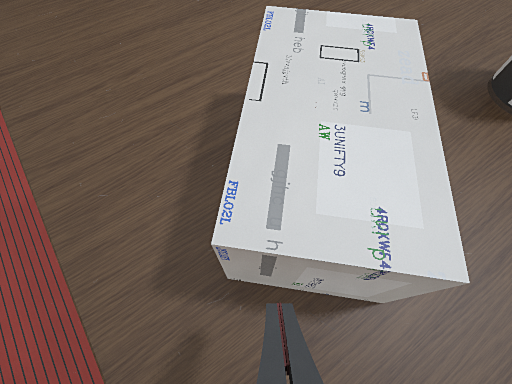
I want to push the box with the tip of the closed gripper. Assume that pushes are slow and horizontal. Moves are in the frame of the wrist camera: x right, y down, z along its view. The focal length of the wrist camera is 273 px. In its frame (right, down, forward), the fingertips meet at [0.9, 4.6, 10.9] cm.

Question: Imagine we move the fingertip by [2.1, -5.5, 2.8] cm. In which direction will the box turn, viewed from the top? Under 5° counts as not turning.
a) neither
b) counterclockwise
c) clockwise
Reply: a

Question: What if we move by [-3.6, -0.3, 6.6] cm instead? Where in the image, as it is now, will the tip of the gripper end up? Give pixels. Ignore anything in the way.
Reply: [214, 259]

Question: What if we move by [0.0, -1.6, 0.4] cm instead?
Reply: [278, 265]
